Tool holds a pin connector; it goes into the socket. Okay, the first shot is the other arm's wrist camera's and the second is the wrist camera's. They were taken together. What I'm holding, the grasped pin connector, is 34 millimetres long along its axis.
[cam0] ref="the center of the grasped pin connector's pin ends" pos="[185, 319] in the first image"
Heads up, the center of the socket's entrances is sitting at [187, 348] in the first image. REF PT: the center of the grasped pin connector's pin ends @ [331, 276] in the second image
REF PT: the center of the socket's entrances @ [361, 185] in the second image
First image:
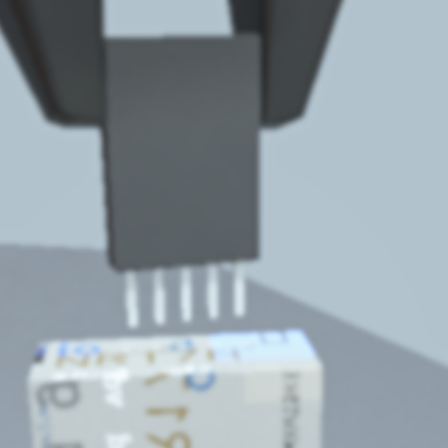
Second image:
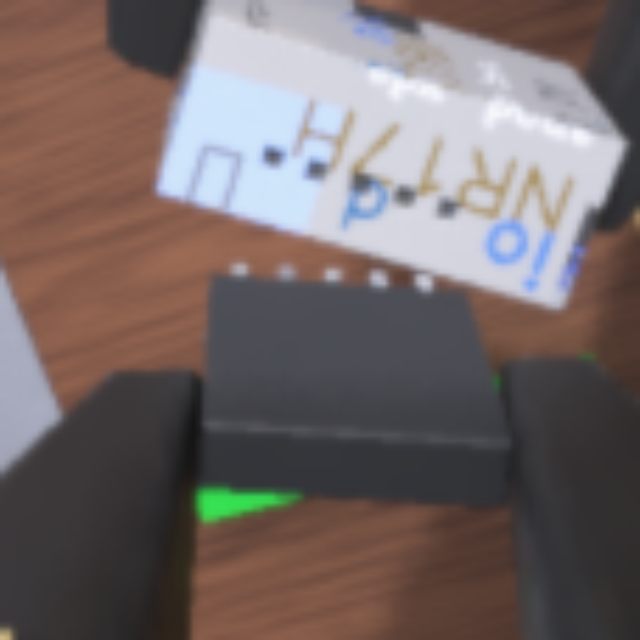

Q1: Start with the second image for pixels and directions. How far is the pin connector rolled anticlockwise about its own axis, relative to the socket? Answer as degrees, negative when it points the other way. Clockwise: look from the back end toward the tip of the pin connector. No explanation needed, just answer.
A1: 13

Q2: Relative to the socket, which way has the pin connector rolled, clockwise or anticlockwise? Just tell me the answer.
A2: Anticlockwise

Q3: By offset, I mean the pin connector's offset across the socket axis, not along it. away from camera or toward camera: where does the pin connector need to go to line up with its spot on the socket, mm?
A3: toward camera, 6.3 mm

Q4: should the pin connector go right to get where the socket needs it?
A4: yes

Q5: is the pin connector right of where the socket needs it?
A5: no

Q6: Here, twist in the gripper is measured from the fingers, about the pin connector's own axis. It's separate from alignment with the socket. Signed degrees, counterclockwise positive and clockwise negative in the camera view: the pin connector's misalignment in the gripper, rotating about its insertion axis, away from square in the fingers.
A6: -7°

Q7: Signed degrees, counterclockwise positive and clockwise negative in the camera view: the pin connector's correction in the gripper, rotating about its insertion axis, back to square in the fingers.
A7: 7°

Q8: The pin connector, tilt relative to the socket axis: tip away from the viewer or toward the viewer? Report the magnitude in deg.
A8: 0 degrees

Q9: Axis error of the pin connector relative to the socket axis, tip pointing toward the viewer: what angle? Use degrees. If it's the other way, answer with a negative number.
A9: 0
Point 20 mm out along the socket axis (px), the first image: [182, 179]
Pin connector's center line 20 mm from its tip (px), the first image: [181, 158]
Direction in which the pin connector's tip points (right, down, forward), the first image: [0.03, 0.94, 0.34]
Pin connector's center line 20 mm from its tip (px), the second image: [344, 378]
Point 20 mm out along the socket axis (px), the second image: [379, 273]
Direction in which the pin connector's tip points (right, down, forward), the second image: [-0.04, -0.33, 0.94]
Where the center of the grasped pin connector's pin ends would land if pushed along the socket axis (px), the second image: [330, 269]
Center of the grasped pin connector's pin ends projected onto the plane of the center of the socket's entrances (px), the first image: [186, 332]
